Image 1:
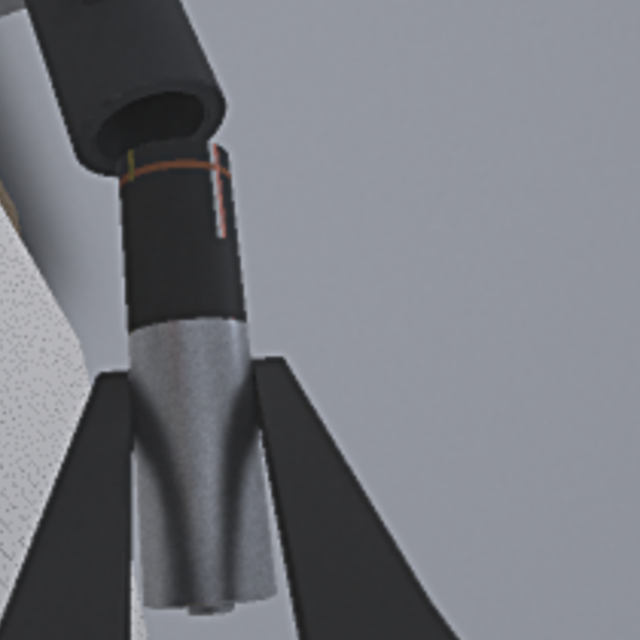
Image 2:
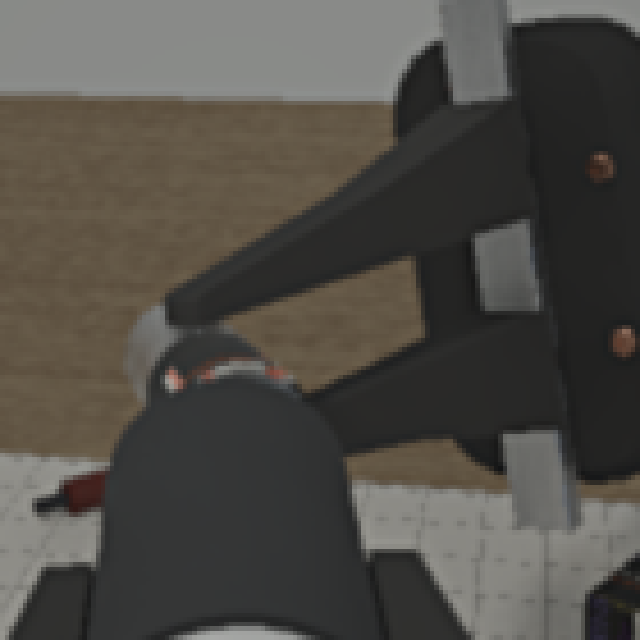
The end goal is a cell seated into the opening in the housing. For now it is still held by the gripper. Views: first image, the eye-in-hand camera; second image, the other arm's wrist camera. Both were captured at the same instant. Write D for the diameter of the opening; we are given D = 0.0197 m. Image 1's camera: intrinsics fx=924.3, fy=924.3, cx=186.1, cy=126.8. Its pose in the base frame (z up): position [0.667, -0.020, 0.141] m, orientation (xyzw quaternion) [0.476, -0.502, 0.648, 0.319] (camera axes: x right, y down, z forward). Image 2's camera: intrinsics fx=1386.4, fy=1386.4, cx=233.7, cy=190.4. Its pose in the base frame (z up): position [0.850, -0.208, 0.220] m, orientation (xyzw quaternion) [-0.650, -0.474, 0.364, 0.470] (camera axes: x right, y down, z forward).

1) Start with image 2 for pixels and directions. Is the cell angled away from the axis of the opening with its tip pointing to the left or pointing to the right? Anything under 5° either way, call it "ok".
Right

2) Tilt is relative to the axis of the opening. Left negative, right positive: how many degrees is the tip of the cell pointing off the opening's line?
8°

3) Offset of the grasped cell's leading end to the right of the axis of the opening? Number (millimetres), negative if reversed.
+2.3

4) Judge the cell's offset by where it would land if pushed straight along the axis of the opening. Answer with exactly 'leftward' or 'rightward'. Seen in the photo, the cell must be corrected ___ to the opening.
leftward

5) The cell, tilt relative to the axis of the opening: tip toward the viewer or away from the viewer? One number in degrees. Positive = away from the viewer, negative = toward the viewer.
-15

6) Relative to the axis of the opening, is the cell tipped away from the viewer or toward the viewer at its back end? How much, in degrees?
Away, 15°
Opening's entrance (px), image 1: [152, 131]
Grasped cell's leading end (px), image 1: [173, 159]
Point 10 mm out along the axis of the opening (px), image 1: [170, 179]
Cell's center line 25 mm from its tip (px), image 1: [185, 310]
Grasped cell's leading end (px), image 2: [244, 439]
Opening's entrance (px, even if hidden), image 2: [227, 486]
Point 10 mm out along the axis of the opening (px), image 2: [225, 443]
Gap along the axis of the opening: 8.0 mm
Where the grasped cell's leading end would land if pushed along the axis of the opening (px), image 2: [247, 473]
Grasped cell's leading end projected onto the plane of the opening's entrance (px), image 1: [158, 121]
